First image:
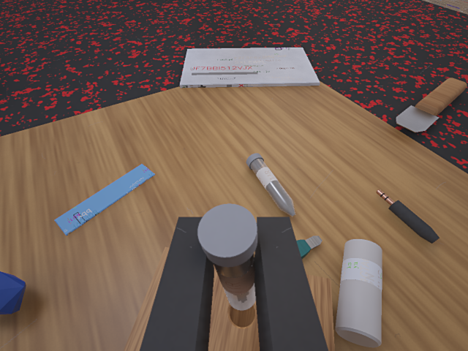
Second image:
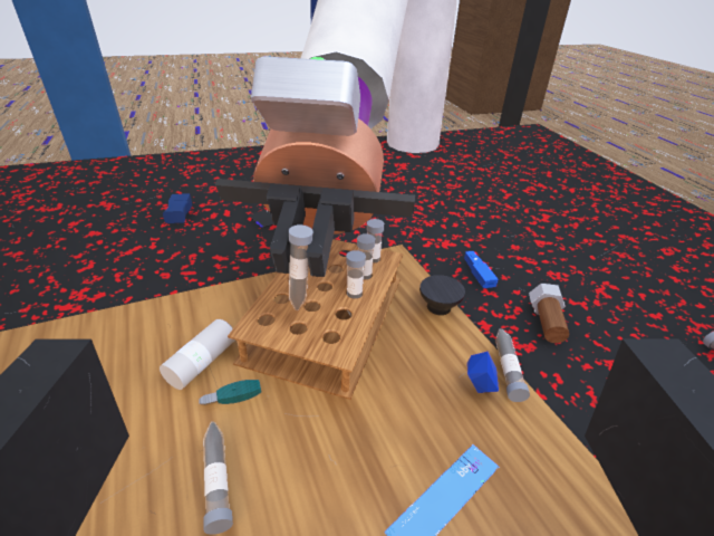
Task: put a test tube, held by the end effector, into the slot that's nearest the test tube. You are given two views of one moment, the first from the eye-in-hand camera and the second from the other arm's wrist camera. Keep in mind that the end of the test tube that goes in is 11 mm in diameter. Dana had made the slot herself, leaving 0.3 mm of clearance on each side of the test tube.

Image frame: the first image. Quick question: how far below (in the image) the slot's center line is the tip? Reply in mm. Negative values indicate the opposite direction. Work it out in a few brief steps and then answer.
Tip at [243, 301], slot at [242, 312]
Gap along the axis ≈ 16.0 mm
Pushed straight in, it lands at [242, 311]
Its miss has a component of 0.3 px toward the top of the picture
Scale that way ≈ 2.5 px/mm
Offset = 0.3 / 2.5 = 0.1 mm
Answer: -0.1
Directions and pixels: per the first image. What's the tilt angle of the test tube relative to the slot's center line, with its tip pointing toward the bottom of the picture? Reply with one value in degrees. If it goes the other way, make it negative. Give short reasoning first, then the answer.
Tip at [243, 301]
50 mm back along its center line: [230, 245]
If it were straight, that would be at [249, 242]
The difference has a component of 1.9 px toward the bottom of the picture
At about 3.78 px/mm, that's 1.9 / 3.78 = 0.5 mm
Its tail end leans asin(0.5 / 50) = 1° that way, so its tip points toward the top of the picture
Answer: -1
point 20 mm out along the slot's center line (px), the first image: [243, 298]
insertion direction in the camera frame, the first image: [0.00, 0.66, 0.75]
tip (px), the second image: [296, 309]
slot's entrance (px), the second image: [298, 327]
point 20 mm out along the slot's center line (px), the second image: [296, 304]
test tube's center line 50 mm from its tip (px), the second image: [300, 243]
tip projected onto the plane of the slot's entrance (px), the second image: [298, 327]
